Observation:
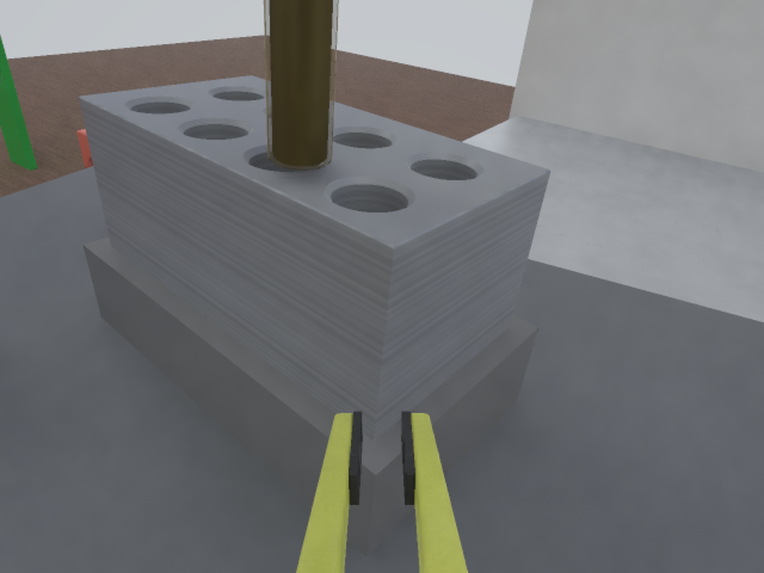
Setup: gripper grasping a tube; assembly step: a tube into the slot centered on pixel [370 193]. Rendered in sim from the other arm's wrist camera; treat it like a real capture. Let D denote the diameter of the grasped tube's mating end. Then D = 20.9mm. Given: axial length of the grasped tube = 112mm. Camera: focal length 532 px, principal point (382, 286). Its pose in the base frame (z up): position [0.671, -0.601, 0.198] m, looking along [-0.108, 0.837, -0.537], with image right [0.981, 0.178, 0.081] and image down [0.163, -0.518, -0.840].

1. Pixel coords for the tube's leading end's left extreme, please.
(271, 157)
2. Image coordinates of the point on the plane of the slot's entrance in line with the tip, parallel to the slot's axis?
(300, 168)
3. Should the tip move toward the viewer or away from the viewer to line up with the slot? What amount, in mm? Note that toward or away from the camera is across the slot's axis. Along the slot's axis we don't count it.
17 mm toward
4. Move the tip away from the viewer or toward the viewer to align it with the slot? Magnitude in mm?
17 mm toward
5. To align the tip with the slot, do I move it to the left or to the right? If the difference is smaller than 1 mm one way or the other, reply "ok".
right
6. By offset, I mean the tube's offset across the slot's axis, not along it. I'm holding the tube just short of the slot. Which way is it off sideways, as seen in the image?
Left.
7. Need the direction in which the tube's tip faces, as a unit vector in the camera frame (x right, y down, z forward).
[-0.09, 0.83, 0.56]
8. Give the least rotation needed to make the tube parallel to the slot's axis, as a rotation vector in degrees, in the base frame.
[-1, -1, 0]
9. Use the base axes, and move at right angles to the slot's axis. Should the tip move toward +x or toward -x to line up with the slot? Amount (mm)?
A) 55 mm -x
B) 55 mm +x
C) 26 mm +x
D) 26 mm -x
C
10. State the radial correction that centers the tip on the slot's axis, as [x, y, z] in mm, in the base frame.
[26.1, -11.5, 0.0]
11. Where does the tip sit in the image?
(300, 159)
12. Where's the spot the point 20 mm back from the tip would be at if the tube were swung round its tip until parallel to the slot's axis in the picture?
(300, 96)
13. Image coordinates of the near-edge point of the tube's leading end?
(298, 170)
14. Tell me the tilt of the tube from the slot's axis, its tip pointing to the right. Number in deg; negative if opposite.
-1
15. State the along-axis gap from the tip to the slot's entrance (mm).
3
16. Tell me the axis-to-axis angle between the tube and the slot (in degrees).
2
